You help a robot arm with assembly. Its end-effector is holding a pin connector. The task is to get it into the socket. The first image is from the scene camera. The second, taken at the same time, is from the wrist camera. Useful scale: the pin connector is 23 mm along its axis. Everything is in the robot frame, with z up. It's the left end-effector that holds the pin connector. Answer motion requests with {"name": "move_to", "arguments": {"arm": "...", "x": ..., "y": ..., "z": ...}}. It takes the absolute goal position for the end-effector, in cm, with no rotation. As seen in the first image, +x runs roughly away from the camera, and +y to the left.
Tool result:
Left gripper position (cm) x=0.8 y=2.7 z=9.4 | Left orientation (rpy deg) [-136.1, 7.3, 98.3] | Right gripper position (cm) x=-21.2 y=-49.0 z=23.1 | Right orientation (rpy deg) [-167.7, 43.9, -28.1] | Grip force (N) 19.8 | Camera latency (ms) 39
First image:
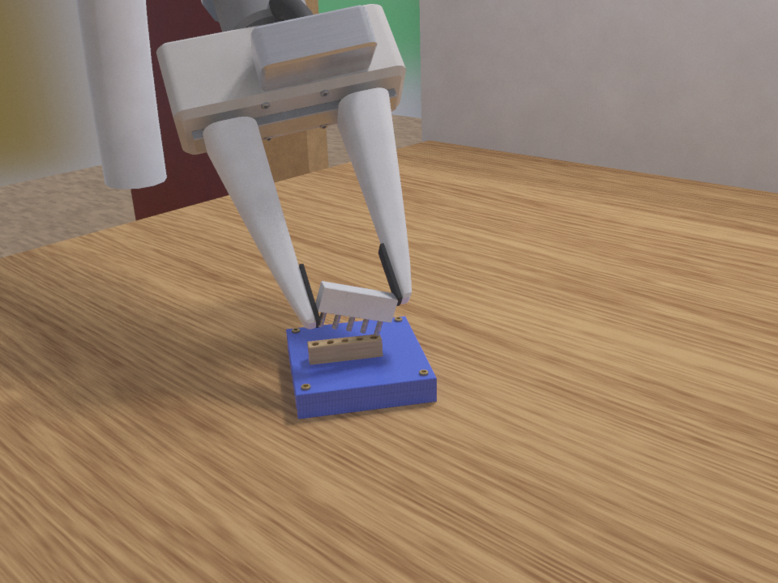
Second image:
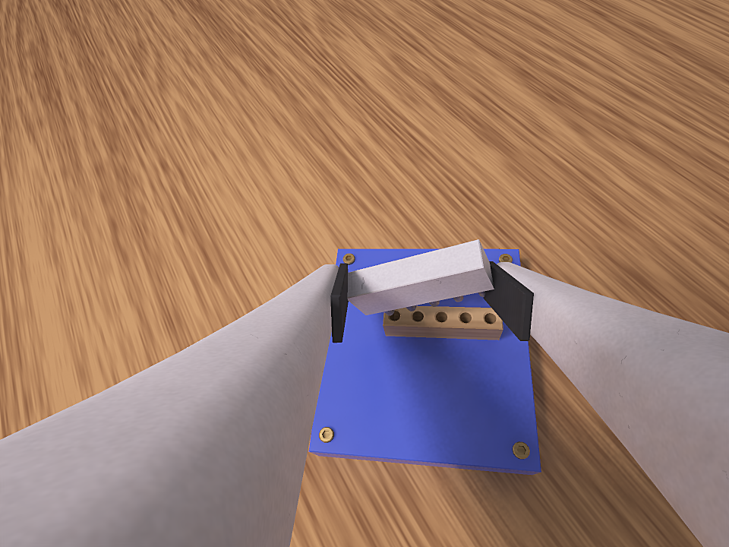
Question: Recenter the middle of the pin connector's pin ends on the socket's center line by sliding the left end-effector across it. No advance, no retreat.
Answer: {"name": "move_to", "arguments": {"arm": "left", "x": 1.0, "y": 2.9, "z": 9.4}}

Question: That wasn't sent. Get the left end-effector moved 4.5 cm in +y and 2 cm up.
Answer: {"name": "move_to", "arguments": {"arm": "left", "x": 0.8, "y": 7.2, "z": 11.4}}

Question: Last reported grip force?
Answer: 19.8 N
